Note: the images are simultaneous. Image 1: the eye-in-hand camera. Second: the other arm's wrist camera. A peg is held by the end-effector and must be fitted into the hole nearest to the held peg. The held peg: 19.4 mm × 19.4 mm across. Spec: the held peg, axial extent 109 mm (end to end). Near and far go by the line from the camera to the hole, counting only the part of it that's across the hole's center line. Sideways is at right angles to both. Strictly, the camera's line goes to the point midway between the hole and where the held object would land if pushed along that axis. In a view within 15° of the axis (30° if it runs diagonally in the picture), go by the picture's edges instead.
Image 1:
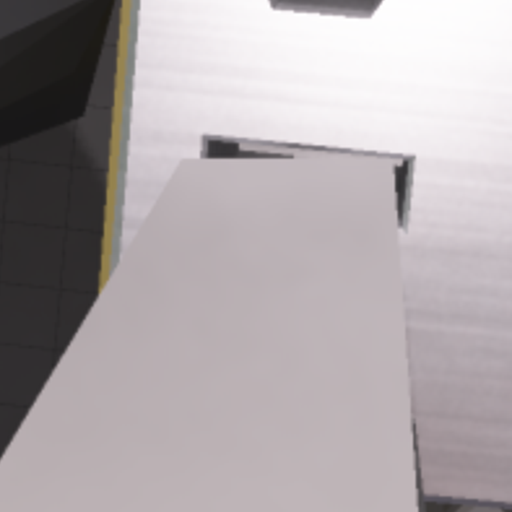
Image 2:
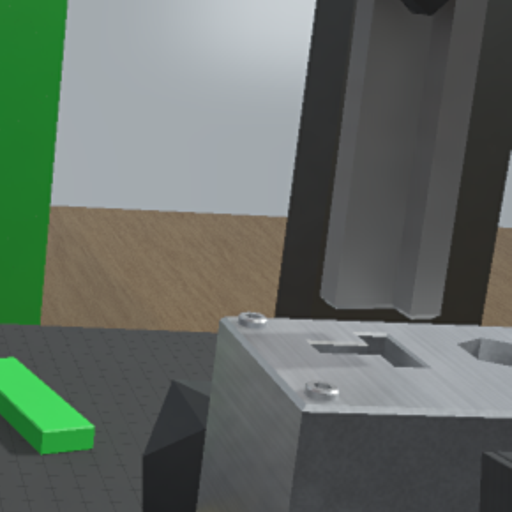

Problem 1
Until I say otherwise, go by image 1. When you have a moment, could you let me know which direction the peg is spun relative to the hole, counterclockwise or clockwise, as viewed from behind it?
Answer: Counterclockwise

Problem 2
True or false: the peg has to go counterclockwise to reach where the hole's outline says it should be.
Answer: False.

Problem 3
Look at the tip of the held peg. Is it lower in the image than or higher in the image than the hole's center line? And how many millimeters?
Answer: Higher, 1 mm

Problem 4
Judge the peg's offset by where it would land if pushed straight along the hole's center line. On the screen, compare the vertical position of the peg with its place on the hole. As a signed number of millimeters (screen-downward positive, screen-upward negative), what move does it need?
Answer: +1 mm

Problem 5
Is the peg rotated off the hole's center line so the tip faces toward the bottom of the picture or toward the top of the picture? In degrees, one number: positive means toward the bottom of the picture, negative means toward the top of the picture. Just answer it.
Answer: -1

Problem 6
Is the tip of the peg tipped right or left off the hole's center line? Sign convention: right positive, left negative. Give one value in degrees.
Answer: -1

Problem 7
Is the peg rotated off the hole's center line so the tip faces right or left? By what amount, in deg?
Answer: Left, 1 degree
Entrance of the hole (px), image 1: (299, 249)
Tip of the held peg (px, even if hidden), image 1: (289, 259)
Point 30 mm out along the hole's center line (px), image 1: (280, 315)
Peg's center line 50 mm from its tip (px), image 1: (258, 414)
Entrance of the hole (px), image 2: (361, 348)
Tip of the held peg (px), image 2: (370, 305)
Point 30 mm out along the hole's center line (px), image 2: (382, 208)
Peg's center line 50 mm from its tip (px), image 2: (403, 64)
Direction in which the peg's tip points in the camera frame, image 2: [-0.04, 0.97, 0.24]
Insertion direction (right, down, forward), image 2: [-0.06, 0.97, 0.22]
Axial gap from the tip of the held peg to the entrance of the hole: 9 mm
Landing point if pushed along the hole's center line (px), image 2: (363, 347)
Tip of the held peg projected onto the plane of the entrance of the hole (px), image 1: (294, 241)
